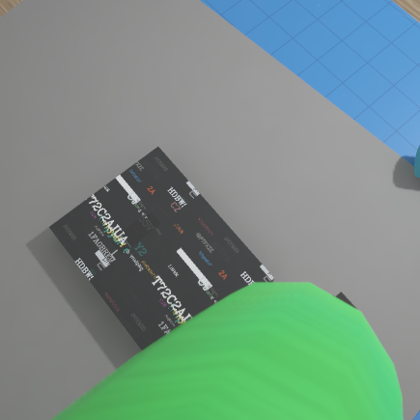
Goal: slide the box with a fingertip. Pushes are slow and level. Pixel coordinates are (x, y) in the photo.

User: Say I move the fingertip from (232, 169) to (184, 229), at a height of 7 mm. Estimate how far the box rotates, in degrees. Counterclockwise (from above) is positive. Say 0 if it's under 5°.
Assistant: 0
